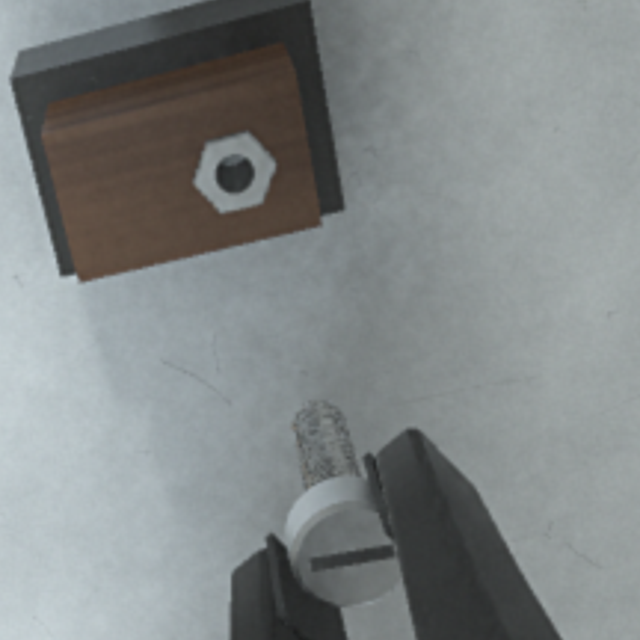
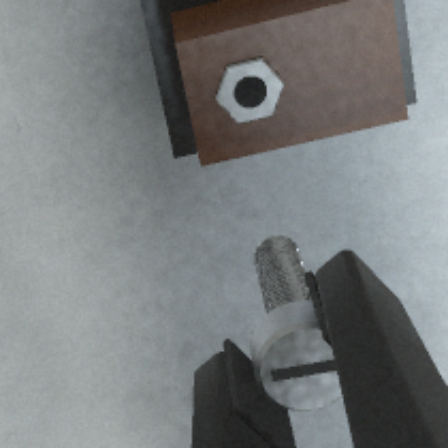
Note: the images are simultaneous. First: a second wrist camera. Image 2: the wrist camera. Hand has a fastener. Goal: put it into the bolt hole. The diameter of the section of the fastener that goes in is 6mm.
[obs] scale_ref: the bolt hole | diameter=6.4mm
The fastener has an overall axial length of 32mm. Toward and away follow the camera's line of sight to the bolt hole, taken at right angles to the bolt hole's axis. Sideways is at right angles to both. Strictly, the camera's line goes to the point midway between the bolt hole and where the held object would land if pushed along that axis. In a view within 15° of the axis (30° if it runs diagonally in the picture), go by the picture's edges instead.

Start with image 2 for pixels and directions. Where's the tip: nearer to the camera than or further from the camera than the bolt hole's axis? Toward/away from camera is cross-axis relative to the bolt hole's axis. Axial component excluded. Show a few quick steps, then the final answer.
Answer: Image 2: tip at [276, 254], bolt hole at [250, 92]
Image 1: tip at [318, 423], bolt hole at [234, 174]
Let g be the gap along the axis, d the offset away from image 2's camera, and s the offset to the right in image 2
s ≈ -2.9 mm
In image 2 it looks 21.2 mm out along the axis: 0.3 g + 0.95 d + 0.02 s = 21.2
In image 1 it looks 28.5 mm out along the axis: 0.26 g - 0.96 d + 0.07 s = 28.5
Solving: g = 89.1 mm, d = -5.8 mm
So: nearer
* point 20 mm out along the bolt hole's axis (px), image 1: [242, 208]
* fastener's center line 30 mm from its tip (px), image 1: [350, 548]
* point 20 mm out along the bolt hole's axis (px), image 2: [260, 125]
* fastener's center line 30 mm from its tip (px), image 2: [304, 361]
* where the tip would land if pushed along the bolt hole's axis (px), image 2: [227, 67]
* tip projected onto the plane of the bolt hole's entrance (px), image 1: [263, 204]
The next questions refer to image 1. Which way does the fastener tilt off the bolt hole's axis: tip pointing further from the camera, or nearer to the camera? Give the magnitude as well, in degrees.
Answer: 0°
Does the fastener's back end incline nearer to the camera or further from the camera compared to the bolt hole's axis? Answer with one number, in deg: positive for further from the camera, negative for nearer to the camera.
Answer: 0
